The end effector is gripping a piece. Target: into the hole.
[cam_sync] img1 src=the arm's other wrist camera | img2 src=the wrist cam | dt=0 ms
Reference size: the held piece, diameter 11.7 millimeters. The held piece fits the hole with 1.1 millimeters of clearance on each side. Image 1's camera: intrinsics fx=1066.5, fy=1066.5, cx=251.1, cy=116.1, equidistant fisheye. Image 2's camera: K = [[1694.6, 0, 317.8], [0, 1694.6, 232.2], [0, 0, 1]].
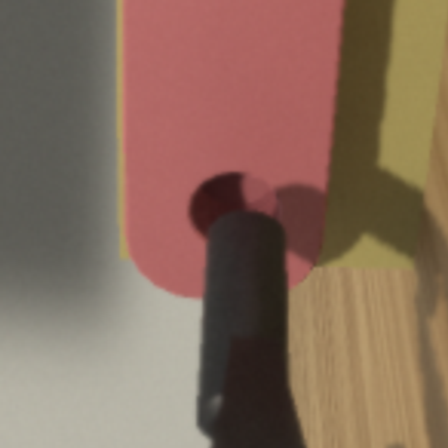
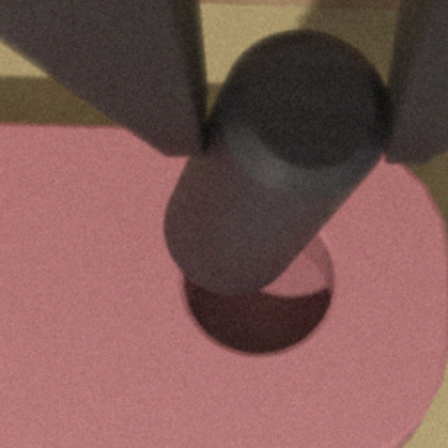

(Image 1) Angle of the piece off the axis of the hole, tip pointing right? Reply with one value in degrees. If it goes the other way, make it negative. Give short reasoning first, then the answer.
Tip at [247, 232]
10 mm back along its center line: [246, 281]
If it were straight, that would be at [246, 271]
The difference has a component of 0.5 px left
At about 7.17 px/mm, that's 0.5 / 7.17 = 0.1 mm
Its rear end leans asin(0.1 / 10) = 1° that way, so its tip points right
Answer: +1
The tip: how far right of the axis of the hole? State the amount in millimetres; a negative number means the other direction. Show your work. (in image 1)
Tip at [247, 232], hole at [234, 212]
Gap along the axis ≈ 9.6 mm
Pushed straight in, it lands at [247, 198]
Its miss has a component of 12.4 px right
Scale that way ≈ 6.44 px/mm
Offset = 12.4 / 6.44 = 1.9 mm
Answer: +1.9
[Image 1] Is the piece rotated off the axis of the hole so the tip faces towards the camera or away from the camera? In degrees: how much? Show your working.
If it were straight, the piece would be seen about 33° from end-on
It's seen about 43° from end-on
Its rear end leans 43 - 33 = 10° away from the camera, so its tip points towards the camera
Answer: Towards, 10°
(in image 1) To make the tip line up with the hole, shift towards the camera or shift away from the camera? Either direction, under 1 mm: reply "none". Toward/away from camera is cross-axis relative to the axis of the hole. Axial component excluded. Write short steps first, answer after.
Image 1: tip at [247, 232], hole at [234, 212]
Image 2: tip at [229, 231], hole at [259, 277]
Let g be the gap along the axis, d the offset away from image 1's camera, and s the offset to the right in image 1
s ≈ 1.9 mm
In image 1 it looks 2.9 mm out along the axis: 0.53 g + 0.85 d - 0.01 s = 2.9
In image 2 it looks -2.4 mm across the axis (right is positive): 1.0 d + 0.06 s = -2.4
Solving: g = 9.5 mm, d = -2.5 mm
Answer: Away
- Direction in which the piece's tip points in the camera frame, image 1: [0.01, -0.60, 0.80]
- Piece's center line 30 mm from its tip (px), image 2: [294, 131]
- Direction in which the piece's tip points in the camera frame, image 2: [-0.20, 0.23, 0.95]
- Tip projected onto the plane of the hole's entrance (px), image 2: [232, 257]
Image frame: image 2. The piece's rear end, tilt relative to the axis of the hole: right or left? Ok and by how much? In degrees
Right, 10°
